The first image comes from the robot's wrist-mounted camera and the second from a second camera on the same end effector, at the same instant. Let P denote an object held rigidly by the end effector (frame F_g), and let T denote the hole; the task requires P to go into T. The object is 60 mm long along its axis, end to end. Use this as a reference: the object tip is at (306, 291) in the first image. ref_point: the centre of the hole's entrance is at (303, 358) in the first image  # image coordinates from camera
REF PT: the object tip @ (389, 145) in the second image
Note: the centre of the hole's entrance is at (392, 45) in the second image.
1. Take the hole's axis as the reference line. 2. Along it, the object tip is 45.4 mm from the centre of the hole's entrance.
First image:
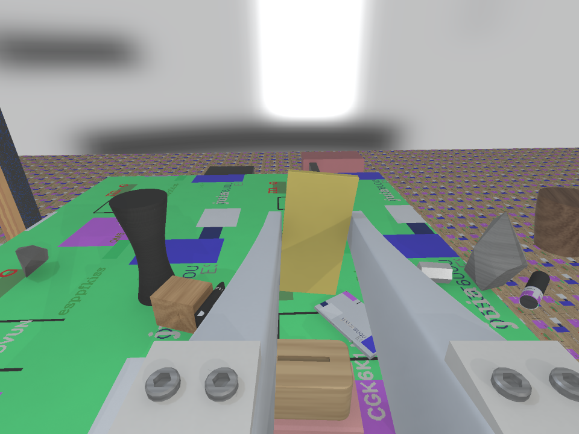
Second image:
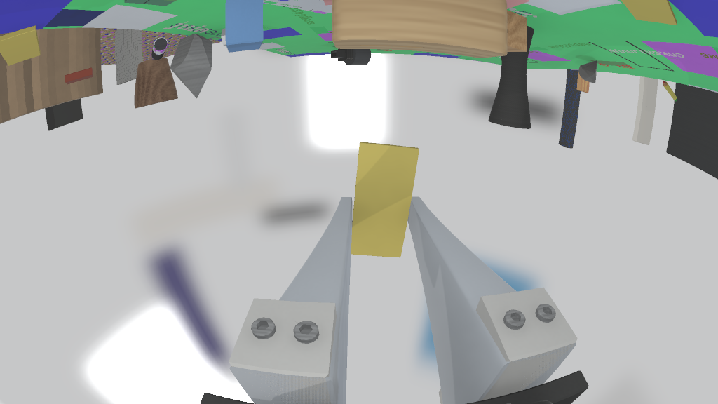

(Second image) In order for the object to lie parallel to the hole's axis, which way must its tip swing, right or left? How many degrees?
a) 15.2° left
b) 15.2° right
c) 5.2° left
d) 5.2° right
c
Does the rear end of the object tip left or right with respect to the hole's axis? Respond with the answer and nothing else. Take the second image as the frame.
left
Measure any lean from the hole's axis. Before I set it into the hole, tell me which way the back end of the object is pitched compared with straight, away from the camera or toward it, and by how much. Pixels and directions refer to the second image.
Toward the camera by 3.3°
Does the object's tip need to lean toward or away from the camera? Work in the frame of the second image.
It needs to lean toward the camera.
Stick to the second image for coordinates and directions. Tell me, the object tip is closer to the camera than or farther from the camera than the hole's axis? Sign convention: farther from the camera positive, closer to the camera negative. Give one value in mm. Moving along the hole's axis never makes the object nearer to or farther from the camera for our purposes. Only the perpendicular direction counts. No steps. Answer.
0
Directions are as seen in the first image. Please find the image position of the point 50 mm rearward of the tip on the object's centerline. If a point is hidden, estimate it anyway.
(320, 195)
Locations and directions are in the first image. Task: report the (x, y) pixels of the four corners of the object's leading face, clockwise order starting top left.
(277, 286), (334, 291), (335, 295), (277, 291)
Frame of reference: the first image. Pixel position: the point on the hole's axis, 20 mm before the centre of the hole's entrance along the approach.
(304, 330)
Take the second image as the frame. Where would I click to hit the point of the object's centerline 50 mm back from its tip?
(377, 239)
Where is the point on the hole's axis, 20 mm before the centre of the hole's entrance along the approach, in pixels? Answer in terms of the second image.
(392, 89)
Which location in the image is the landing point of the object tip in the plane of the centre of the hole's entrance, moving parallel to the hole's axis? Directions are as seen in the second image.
(390, 45)
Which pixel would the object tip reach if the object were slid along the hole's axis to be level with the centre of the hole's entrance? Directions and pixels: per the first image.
(305, 358)
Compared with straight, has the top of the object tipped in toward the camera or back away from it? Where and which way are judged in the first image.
It has tipped 2.4 degrees in toward the camera.
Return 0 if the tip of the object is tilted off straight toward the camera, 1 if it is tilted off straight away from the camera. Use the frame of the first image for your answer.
1
